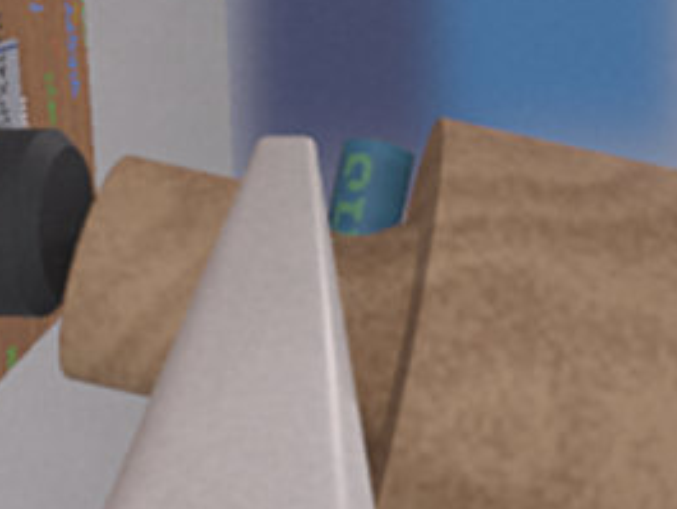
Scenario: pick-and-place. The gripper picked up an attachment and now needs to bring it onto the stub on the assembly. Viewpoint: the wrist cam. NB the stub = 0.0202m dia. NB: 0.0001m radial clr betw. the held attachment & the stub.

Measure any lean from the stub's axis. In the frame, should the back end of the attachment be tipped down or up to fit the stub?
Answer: up
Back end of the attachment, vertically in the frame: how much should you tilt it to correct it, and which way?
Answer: 12°, up
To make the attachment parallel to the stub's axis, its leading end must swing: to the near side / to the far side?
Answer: Far side
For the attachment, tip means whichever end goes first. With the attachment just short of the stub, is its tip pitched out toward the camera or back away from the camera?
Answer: Out toward the camera
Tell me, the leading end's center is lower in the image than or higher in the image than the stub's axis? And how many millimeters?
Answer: 4.5 mm lower
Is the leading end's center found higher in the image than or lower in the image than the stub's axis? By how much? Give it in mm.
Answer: 4.5 mm lower
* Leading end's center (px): (99, 264)
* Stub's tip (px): (69, 221)
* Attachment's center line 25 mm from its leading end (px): (325, 314)
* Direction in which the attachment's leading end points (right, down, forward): [-0.98, -0.21, 0.02]
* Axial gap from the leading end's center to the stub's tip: 2.9 mm
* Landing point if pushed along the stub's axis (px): (73, 263)
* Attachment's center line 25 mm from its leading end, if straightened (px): (329, 264)
